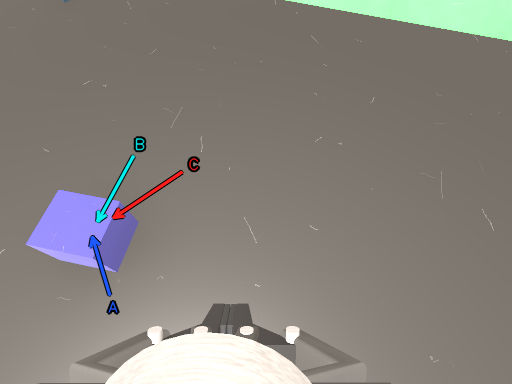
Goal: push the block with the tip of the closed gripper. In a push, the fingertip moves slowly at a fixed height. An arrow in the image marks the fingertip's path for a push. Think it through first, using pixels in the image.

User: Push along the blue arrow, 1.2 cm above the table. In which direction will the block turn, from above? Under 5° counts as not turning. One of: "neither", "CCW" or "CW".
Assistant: Center of mass: [88, 232]
Path: [109, 294] to [92, 237]
The line of the push goes through the center of mass.
The fingertip meets that side 40° from head-on, so it slides along it, and the force ends up right of the center of mass.
That turns it counterclockwise.
Answer: CCW
